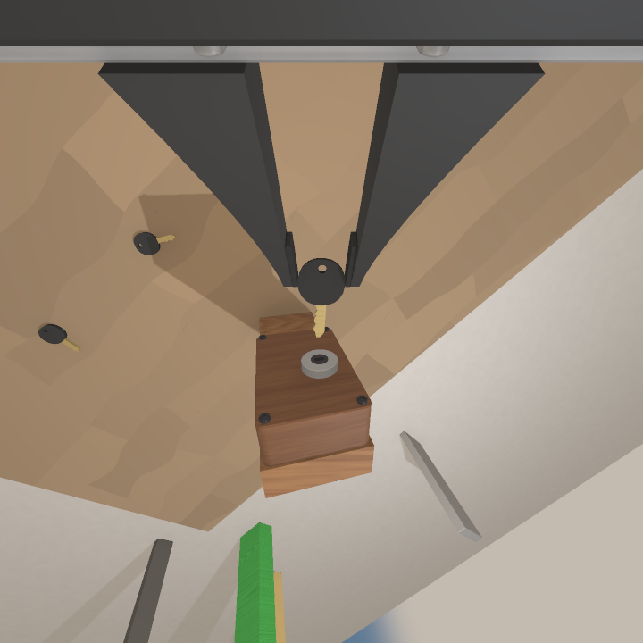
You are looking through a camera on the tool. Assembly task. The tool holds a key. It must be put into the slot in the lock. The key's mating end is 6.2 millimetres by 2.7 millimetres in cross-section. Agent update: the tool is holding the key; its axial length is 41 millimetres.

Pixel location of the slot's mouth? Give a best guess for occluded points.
[319, 359]

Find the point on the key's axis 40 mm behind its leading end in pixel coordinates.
[322, 260]

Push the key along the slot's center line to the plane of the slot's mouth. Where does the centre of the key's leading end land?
[320, 385]

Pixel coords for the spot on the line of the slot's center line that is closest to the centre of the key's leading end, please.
[317, 314]

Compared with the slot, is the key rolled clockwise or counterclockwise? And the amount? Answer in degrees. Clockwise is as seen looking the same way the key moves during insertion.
Can't tell exactly from this view: probably between 18° clockwise and 22° counterclockwise. I'd look again from closer, or from another side.

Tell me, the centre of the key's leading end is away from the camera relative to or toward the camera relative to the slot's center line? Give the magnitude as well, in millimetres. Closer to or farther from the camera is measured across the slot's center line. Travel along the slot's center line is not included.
toward, 27.3 mm

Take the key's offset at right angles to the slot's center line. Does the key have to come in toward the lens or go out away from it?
out
